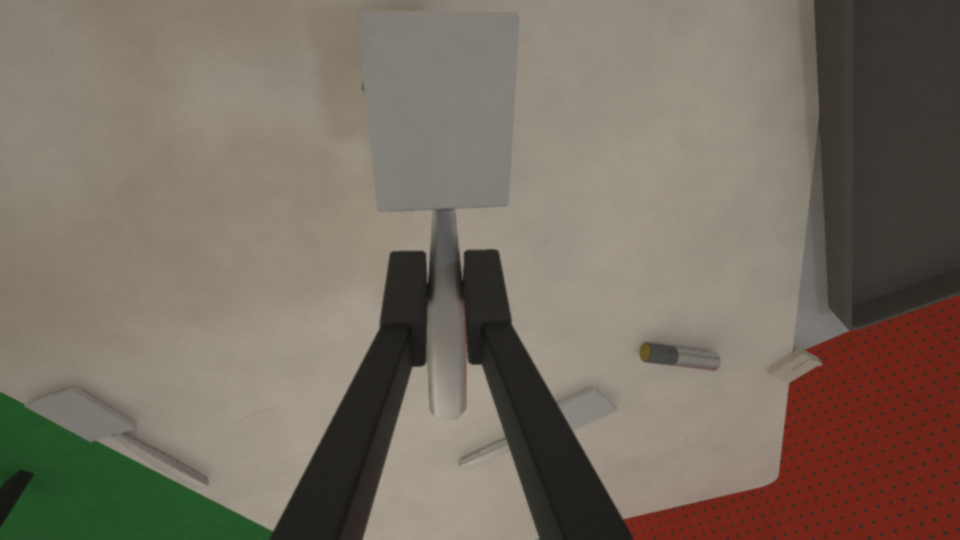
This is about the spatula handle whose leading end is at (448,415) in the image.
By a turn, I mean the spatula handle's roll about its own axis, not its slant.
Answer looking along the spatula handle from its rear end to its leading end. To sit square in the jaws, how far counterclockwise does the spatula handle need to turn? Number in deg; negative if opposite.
-5
